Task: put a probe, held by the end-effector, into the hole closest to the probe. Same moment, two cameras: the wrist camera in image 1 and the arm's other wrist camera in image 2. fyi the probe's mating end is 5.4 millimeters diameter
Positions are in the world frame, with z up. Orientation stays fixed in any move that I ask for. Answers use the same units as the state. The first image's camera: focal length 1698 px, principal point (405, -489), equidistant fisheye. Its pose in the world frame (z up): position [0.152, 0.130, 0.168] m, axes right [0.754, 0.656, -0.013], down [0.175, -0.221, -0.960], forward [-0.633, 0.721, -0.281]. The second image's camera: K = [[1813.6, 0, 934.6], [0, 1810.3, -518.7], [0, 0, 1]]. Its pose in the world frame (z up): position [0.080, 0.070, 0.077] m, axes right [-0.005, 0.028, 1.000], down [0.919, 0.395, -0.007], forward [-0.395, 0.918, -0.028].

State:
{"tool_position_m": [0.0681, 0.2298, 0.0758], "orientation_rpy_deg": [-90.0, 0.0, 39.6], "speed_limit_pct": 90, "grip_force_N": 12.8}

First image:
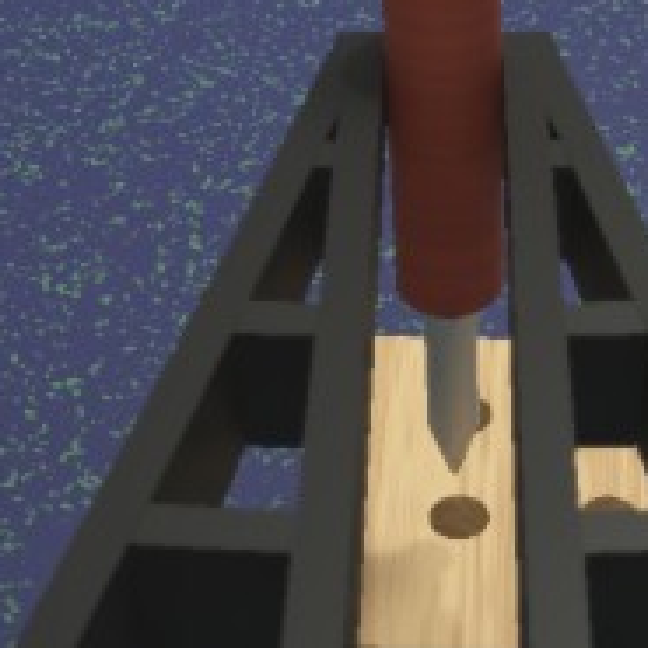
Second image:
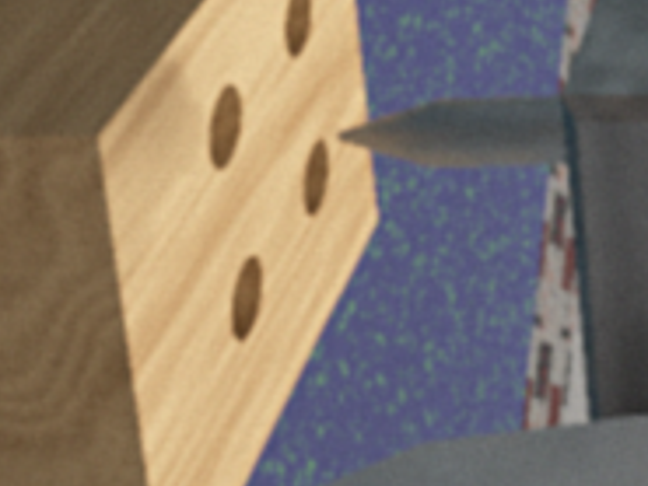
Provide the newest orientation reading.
[-90.0, 0.0, 39.6]
